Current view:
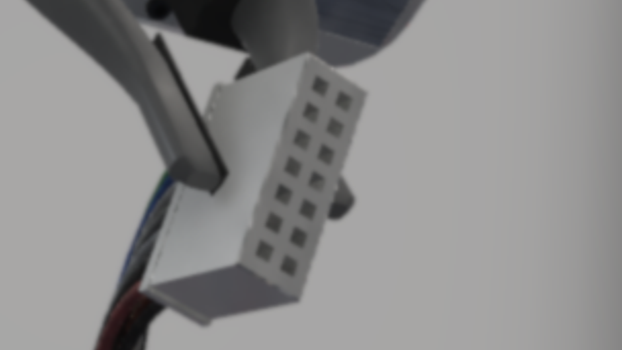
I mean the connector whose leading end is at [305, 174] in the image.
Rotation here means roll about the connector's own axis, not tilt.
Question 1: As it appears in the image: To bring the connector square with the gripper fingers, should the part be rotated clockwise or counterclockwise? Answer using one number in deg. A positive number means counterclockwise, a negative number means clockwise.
17

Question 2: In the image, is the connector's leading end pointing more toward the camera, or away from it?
toward

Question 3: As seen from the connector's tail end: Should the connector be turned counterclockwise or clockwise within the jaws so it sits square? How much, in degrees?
clockwise, 17 deg
